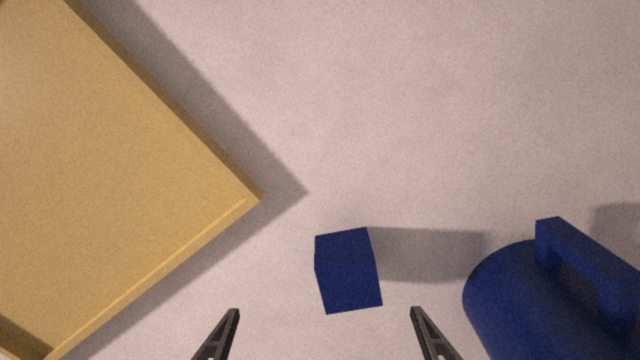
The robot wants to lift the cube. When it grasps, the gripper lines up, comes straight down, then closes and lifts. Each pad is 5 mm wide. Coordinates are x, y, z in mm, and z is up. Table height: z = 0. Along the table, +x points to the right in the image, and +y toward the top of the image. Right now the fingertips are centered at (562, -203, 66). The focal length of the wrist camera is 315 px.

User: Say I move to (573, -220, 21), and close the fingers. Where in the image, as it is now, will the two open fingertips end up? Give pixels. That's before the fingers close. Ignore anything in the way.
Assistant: (281, 275) and (405, 273)

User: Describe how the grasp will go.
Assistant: It's held firmly, and lifts cleanly.
